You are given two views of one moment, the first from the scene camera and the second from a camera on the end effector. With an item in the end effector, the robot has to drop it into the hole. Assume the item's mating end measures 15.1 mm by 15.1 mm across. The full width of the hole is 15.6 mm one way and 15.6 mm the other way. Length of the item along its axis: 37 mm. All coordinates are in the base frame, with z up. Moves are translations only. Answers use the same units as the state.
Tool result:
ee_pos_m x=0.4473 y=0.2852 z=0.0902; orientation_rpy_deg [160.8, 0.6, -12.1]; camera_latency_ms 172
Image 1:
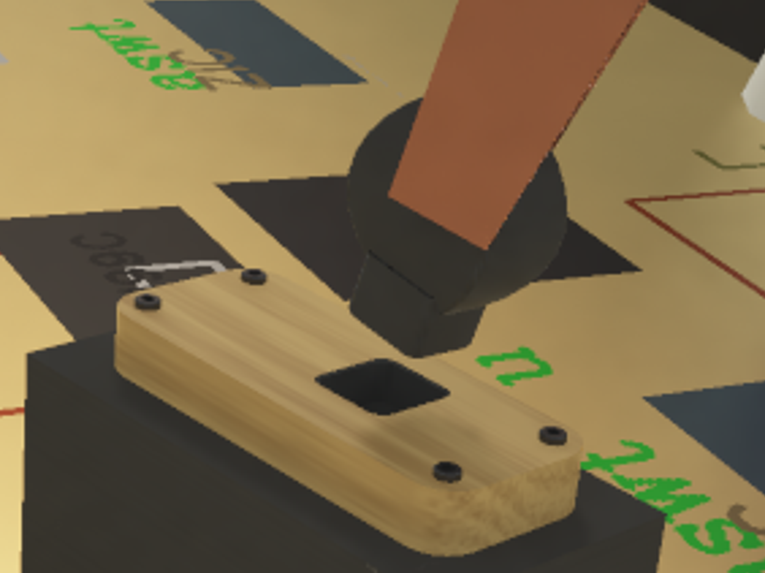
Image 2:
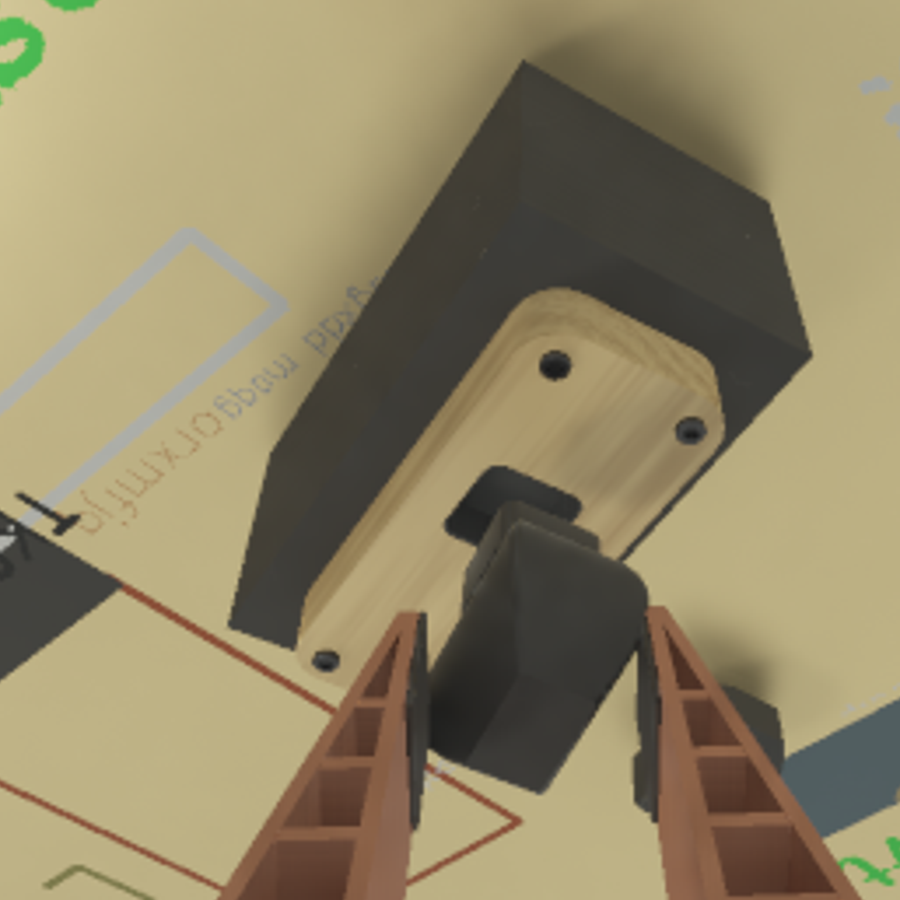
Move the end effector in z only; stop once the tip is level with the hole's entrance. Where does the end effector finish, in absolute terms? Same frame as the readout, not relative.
x=0.4473 y=0.2852 z=0.0785
